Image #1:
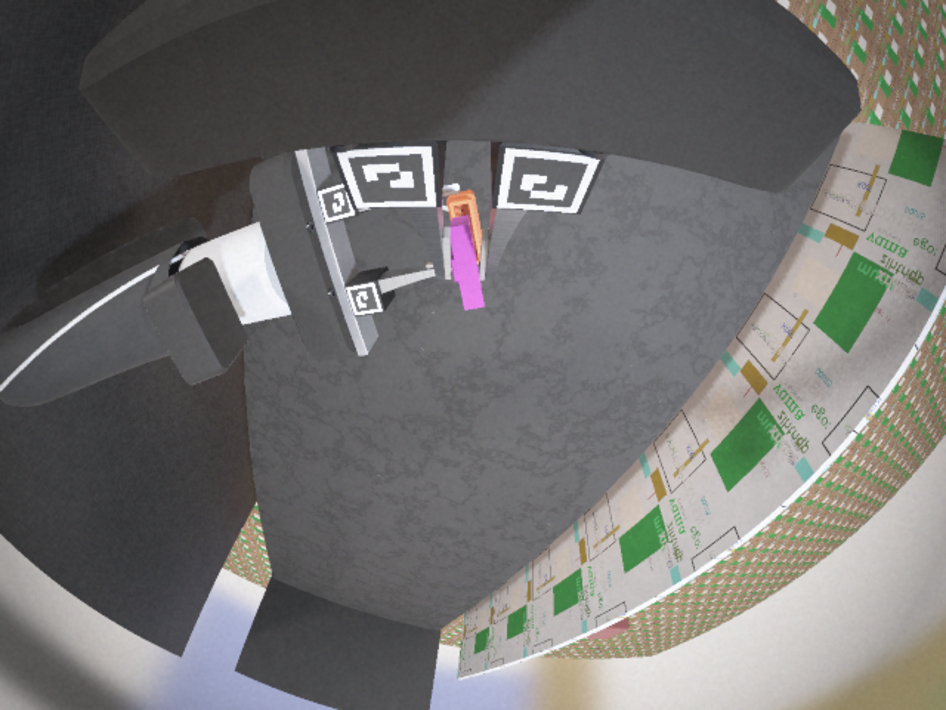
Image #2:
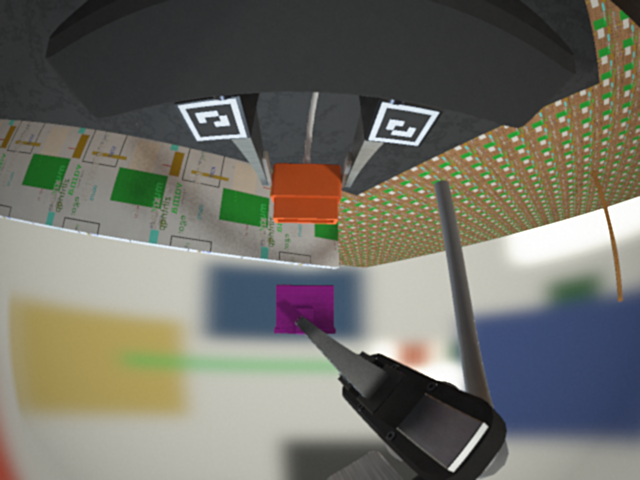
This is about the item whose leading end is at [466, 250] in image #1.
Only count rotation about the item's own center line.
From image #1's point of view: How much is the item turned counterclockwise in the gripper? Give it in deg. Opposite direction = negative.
12
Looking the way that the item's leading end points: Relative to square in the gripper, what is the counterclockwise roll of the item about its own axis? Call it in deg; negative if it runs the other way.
12
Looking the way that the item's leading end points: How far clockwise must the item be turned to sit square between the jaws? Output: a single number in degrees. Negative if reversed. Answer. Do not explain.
12
